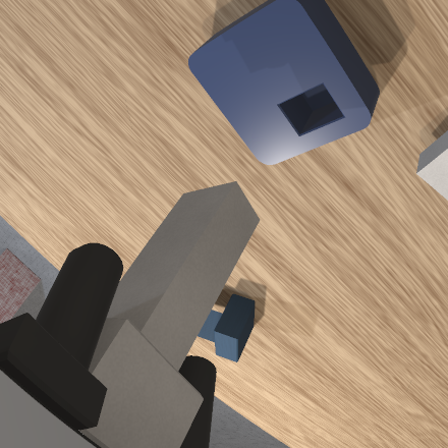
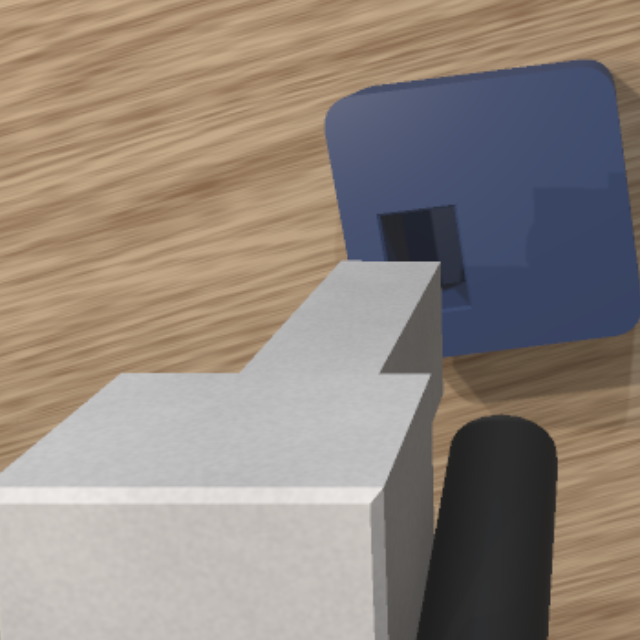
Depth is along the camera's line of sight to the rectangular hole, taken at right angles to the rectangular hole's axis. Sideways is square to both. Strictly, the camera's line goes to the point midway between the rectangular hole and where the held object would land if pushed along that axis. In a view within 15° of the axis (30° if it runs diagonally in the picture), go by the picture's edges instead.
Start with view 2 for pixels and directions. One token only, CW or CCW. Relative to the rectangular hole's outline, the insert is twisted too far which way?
CW
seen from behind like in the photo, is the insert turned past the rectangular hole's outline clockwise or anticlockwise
clockwise
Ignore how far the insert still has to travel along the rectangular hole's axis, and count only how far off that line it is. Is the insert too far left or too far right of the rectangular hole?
right
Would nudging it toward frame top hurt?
Yes
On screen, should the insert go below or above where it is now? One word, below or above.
below
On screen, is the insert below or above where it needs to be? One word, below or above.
above
